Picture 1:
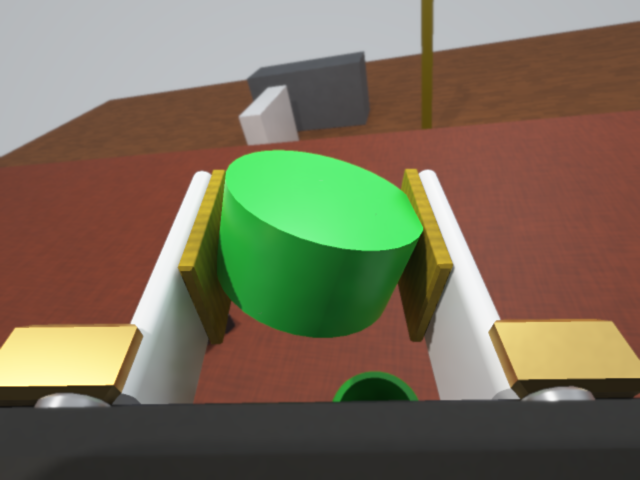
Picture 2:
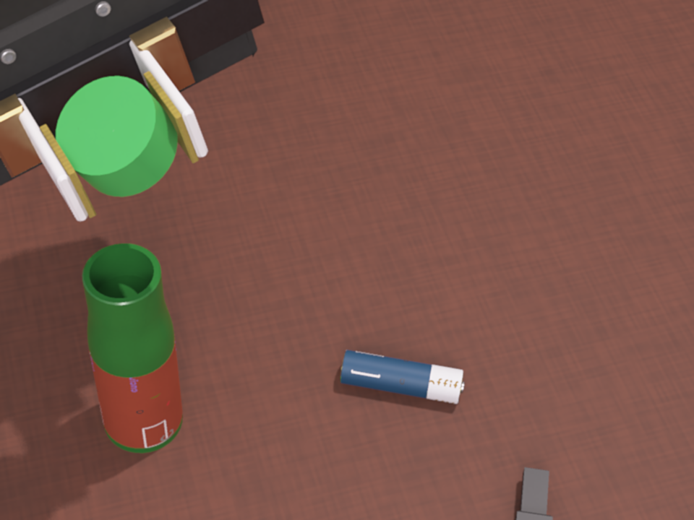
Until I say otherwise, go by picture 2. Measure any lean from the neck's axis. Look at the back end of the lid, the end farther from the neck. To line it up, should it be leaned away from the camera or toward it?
Away

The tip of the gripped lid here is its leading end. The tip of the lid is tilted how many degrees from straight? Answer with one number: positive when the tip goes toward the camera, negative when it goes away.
-14°

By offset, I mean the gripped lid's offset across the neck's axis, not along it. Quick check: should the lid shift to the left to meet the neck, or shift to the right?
It should shift to the left.

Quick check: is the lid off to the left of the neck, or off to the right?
It's off to the right.

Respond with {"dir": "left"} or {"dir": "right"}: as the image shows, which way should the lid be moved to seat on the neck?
{"dir": "left"}

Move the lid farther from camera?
No

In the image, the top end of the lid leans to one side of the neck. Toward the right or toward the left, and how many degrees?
Toward the left, 21°
